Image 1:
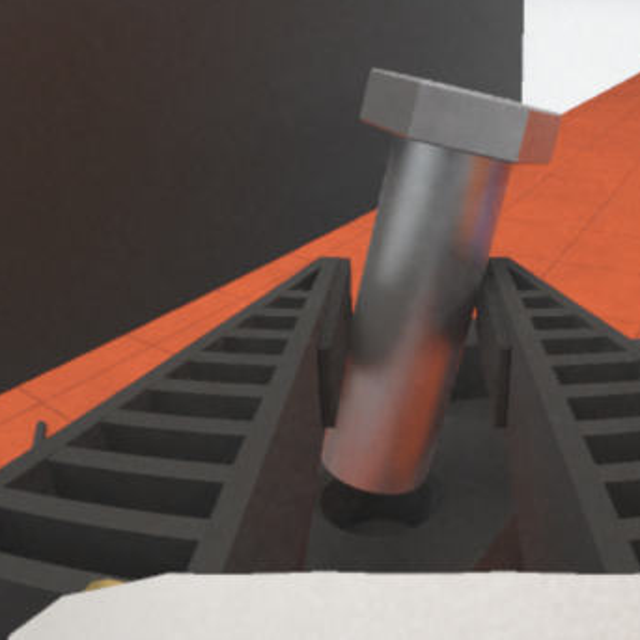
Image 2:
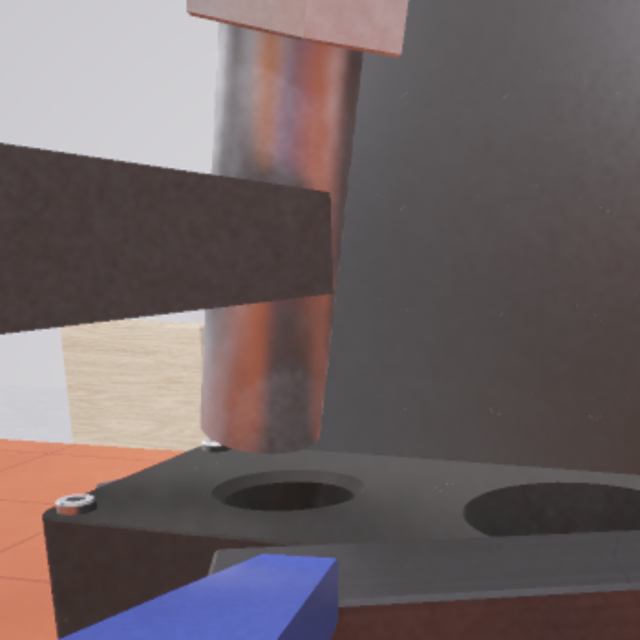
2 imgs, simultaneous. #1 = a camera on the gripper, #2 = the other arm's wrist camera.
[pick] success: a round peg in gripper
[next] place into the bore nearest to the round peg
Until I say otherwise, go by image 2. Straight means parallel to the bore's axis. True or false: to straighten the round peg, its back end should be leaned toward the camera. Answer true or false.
false

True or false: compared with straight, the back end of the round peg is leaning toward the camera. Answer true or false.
true

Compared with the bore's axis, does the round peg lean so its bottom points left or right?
left

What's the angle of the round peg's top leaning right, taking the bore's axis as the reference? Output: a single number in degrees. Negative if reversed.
7

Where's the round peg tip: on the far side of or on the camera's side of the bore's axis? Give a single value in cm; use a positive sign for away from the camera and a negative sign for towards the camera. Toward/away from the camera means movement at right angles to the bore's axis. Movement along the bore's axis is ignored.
-0.03

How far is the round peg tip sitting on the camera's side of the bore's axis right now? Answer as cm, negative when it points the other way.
0.03
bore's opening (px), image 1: (376,492)
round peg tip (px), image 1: (374,462)
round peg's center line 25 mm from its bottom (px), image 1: (402,352)
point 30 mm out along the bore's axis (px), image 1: (372,375)
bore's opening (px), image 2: (289,488)
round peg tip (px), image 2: (261,427)
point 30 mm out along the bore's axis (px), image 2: (282,327)
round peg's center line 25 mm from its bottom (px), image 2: (271,294)
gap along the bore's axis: 1.19 cm
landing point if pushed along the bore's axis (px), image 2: (264,490)
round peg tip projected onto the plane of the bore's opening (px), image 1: (375,506)

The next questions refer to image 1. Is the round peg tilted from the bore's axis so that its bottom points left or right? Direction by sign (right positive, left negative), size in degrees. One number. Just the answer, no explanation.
-14

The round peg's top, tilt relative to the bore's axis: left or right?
right
